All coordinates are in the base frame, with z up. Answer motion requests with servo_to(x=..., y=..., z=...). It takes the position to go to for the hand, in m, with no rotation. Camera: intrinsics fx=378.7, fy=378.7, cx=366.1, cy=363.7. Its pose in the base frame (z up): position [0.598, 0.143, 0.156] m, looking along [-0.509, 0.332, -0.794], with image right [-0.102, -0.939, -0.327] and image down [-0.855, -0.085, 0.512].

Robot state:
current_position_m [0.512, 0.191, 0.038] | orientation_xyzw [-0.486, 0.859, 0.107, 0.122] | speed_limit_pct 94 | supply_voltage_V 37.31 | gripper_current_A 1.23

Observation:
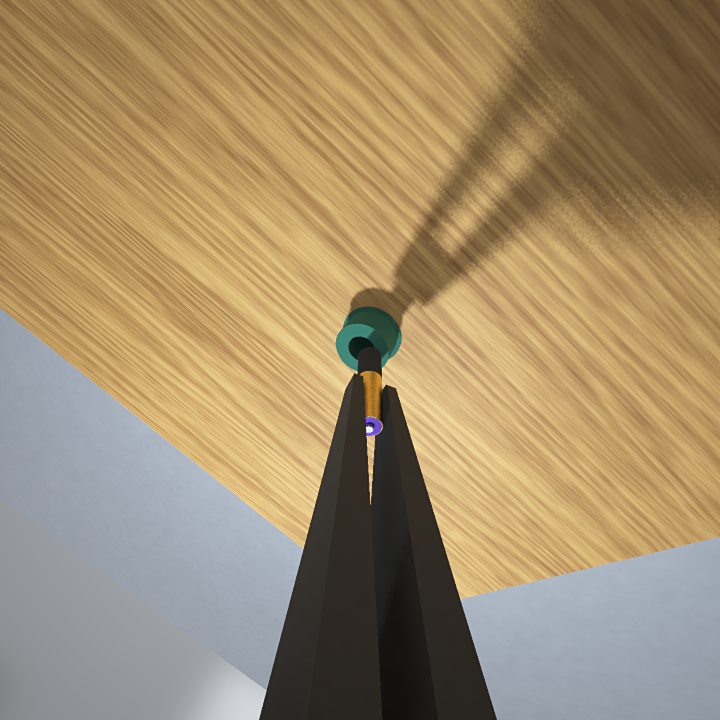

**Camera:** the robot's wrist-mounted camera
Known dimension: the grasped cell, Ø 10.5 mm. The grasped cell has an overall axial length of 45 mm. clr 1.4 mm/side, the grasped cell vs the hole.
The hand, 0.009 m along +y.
servo_to(x=0.512, y=0.200, z=0.038)
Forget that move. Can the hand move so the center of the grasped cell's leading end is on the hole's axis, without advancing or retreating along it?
servo_to(x=0.514, y=0.195, z=0.038)
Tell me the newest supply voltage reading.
37.31 V
